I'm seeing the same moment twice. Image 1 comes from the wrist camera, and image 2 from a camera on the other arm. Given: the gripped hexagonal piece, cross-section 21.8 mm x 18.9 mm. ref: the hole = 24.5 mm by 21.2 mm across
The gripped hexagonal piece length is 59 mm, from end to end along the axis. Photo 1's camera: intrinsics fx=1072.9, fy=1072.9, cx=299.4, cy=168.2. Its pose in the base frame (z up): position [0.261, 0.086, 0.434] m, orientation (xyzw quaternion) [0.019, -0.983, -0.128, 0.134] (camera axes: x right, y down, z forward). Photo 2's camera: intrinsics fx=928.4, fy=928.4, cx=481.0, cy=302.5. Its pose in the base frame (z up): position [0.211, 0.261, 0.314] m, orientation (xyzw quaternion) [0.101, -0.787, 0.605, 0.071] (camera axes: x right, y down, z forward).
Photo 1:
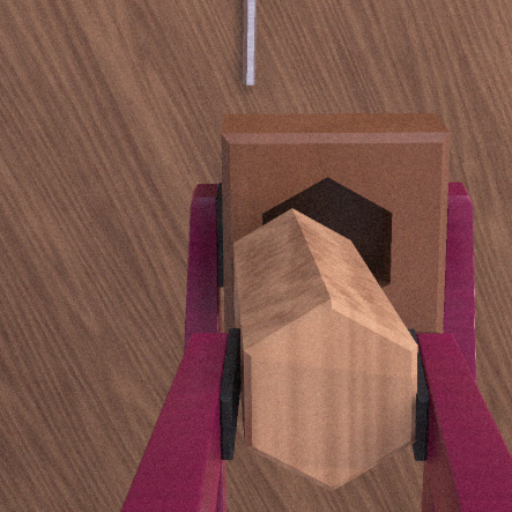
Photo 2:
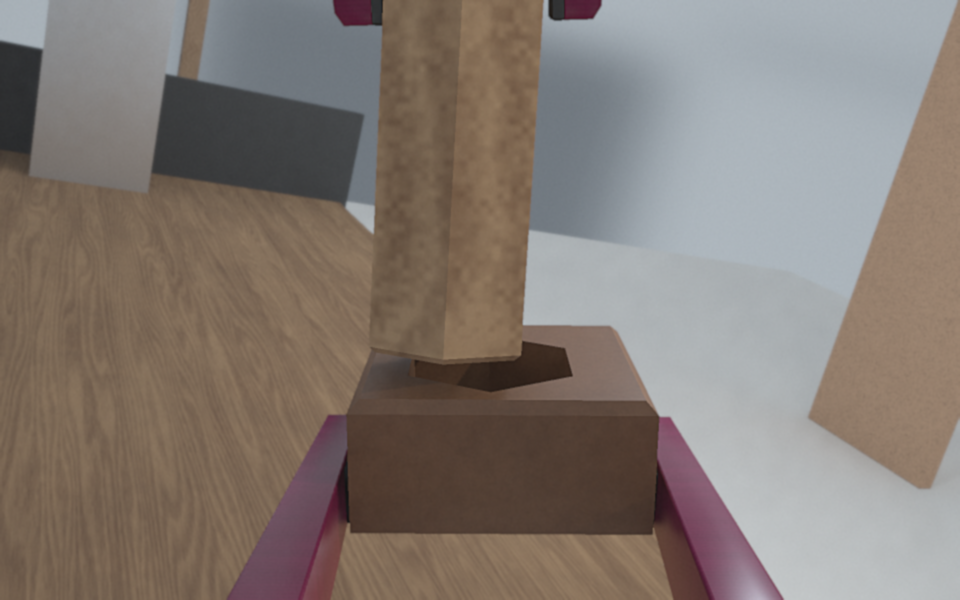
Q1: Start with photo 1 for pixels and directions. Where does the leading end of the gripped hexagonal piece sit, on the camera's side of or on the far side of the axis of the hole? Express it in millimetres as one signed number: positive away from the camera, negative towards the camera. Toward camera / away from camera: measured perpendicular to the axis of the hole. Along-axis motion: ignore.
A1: 2.6

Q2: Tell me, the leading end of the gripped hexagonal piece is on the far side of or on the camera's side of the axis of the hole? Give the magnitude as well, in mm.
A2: Far side, 2.6 mm

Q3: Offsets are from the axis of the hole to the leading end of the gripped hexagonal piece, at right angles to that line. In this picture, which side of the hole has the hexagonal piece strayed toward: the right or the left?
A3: It has strayed toward the left.

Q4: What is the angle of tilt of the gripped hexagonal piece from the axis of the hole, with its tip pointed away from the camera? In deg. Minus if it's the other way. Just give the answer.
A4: 6.4

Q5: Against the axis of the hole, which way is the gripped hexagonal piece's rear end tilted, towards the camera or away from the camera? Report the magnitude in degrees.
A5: Towards, 6.4 degrees

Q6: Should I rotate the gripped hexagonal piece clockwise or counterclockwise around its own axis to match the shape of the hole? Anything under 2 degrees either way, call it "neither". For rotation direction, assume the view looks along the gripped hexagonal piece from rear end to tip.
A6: neither

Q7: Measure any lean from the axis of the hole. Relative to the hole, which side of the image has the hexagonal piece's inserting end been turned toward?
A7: Left

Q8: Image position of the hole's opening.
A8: (326, 249)

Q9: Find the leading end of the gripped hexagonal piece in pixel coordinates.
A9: (292, 273)

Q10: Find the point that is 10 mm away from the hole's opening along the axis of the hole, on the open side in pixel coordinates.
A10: (330, 269)

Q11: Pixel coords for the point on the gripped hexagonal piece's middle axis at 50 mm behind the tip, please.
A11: (323, 373)

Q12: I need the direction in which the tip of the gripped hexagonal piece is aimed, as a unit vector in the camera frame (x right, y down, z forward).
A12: [-0.08, -0.13, 0.99]

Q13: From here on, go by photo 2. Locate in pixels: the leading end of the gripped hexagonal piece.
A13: (446, 348)

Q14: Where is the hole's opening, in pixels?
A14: (490, 361)

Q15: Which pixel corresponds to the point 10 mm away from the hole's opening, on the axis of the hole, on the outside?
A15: (490, 288)

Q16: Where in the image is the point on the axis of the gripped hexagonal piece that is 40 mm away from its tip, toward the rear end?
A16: (463, 32)

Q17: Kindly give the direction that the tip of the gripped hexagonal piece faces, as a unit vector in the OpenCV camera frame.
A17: [-0.06, 0.99, 0.14]

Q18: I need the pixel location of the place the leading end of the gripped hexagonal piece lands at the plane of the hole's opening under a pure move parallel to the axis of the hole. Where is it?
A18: (446, 368)

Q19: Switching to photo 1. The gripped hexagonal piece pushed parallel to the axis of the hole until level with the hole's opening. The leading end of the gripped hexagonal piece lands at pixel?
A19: (291, 268)
